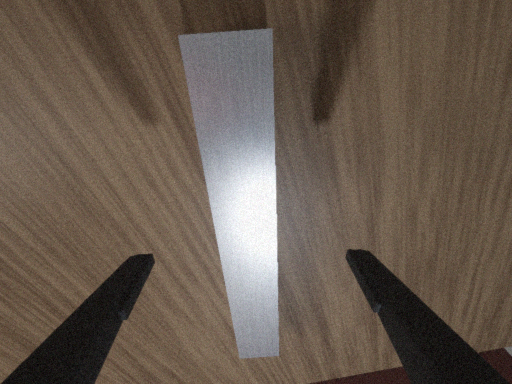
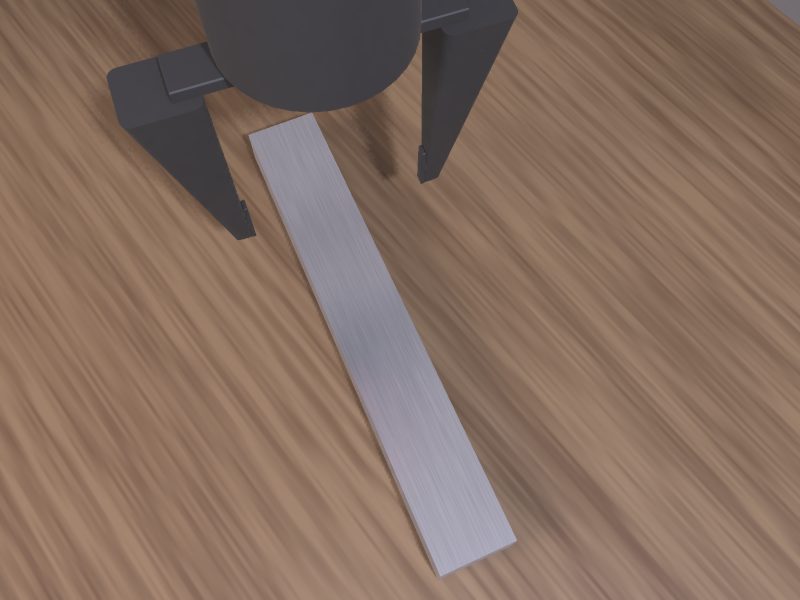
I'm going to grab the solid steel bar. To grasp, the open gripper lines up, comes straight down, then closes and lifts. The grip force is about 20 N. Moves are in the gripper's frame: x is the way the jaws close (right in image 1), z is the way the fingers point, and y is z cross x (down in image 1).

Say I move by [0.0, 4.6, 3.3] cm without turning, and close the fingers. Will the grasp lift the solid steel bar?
No

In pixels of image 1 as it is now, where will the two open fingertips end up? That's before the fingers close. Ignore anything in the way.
[188, 270] and [314, 267]

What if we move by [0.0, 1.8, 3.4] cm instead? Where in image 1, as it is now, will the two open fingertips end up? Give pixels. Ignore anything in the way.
[181, 237] and [318, 235]

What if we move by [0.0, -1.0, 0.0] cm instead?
[149, 240] and [350, 236]

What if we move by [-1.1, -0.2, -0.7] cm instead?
[119, 267] and [326, 262]

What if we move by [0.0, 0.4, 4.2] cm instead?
[181, 211] and [318, 209]
